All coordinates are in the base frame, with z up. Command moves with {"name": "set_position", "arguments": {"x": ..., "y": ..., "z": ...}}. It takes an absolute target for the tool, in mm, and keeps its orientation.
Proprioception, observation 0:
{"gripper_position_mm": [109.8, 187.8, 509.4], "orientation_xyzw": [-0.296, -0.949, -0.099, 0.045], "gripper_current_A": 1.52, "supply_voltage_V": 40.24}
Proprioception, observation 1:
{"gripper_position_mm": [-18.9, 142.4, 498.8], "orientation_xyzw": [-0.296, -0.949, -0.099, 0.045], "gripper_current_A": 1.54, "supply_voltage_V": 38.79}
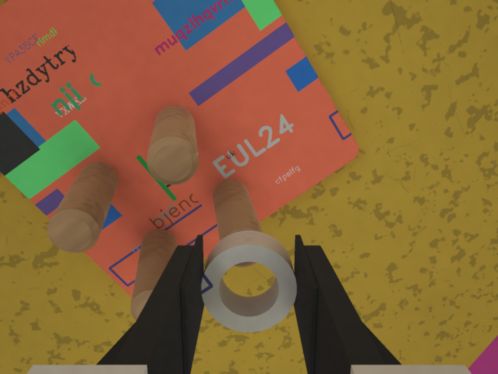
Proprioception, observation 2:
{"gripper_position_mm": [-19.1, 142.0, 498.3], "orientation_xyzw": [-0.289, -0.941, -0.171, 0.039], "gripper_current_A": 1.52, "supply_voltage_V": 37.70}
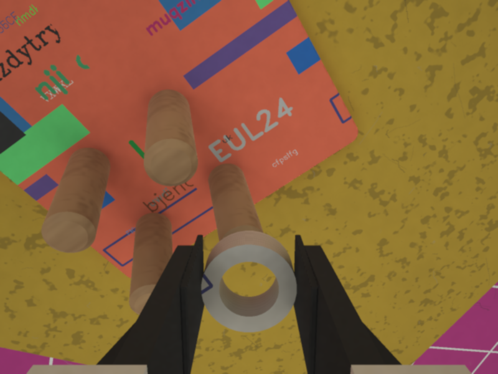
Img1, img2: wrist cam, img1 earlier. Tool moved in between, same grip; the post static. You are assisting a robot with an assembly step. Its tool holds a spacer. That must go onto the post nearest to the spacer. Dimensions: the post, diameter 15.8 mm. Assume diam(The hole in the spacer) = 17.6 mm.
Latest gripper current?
1.52 A

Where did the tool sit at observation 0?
[109.8, 187.8, 509.4]

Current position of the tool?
[-19.1, 142.0, 498.3]
